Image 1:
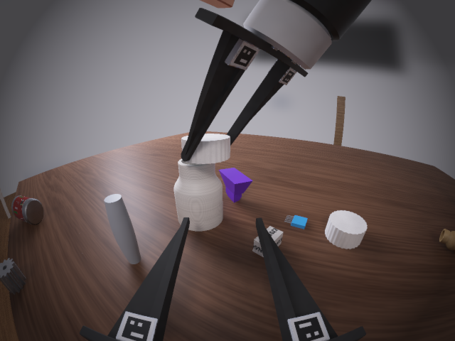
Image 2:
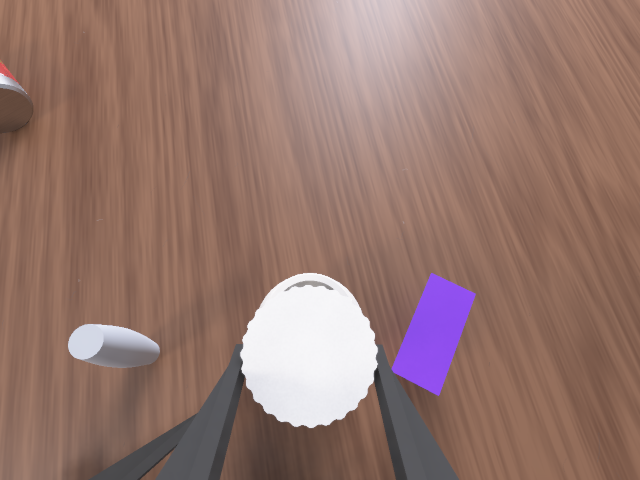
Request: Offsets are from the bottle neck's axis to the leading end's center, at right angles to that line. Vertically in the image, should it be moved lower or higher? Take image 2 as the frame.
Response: Higher
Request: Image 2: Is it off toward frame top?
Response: No
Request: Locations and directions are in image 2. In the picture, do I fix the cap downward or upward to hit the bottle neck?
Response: Fix it upward in the picture.
